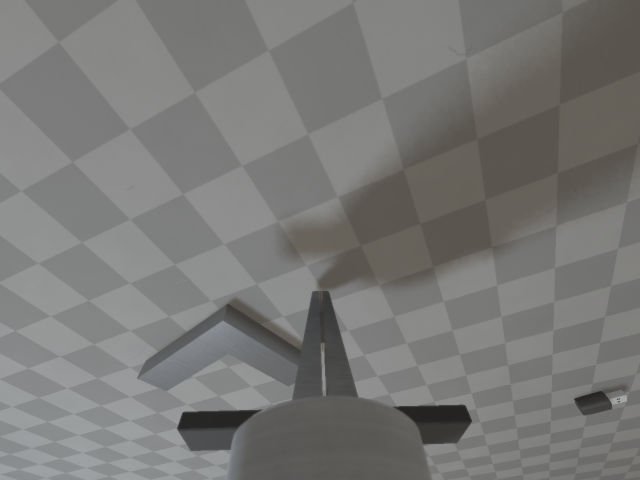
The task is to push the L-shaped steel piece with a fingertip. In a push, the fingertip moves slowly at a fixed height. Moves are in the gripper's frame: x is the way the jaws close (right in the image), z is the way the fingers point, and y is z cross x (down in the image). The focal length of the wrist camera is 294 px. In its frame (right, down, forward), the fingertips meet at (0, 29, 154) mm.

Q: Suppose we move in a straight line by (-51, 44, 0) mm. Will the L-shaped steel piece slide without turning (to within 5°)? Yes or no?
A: Yes
